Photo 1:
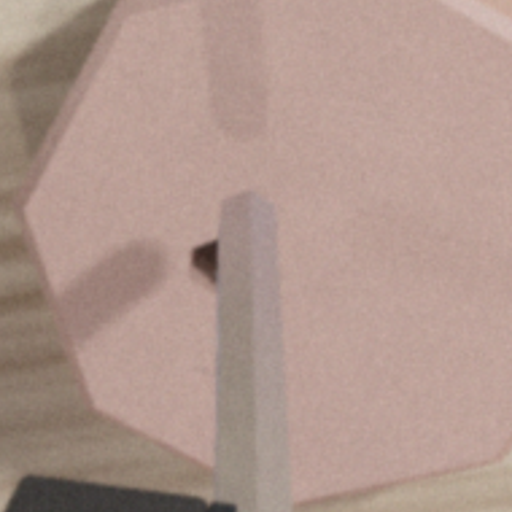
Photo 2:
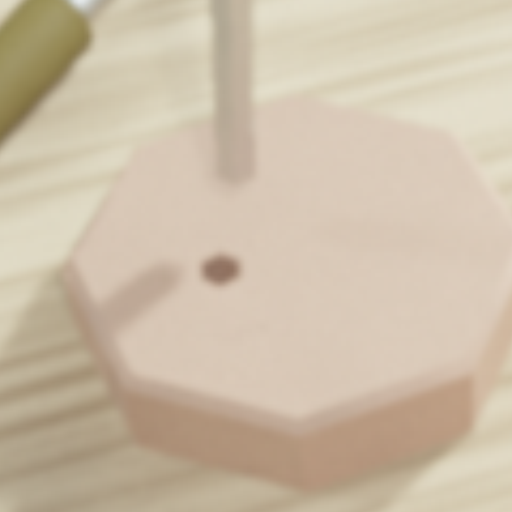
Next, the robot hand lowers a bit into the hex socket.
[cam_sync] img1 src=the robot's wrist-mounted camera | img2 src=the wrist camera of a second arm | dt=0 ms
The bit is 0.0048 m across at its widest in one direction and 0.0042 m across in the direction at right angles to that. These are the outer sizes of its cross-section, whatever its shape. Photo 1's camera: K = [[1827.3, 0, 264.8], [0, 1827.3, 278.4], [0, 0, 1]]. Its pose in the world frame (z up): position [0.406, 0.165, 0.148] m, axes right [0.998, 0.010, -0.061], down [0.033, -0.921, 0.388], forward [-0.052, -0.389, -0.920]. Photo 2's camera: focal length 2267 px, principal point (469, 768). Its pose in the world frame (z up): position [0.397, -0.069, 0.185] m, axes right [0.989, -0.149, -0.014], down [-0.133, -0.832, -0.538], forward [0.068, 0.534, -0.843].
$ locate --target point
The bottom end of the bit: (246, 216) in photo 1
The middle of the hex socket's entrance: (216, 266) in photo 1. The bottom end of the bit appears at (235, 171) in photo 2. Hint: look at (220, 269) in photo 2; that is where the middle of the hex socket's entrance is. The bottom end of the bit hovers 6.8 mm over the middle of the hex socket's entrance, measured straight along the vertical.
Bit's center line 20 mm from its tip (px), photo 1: (249, 337)
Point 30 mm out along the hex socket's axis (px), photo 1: (177, 438)
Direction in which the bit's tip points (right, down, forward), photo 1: [-0.02, -0.43, 0.90]
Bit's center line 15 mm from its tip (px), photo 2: (233, 62)
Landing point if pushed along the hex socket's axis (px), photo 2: (242, 219)
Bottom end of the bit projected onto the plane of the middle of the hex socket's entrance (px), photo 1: (252, 186)
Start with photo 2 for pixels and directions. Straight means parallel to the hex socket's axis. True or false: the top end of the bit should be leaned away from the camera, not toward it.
True
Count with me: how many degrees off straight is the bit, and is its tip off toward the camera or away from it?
3 degrees, away from the camera.
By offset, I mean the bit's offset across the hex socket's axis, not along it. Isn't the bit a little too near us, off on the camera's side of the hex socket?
No
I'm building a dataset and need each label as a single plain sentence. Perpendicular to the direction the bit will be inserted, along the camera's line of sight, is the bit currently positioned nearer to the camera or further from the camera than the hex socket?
It is positioned further from the camera.
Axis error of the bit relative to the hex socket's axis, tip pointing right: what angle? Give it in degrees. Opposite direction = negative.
-4
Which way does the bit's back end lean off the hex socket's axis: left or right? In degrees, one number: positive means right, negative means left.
4
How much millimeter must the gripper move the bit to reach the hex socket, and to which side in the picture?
3.0 mm to the left
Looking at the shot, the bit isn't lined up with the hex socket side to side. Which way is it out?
Right
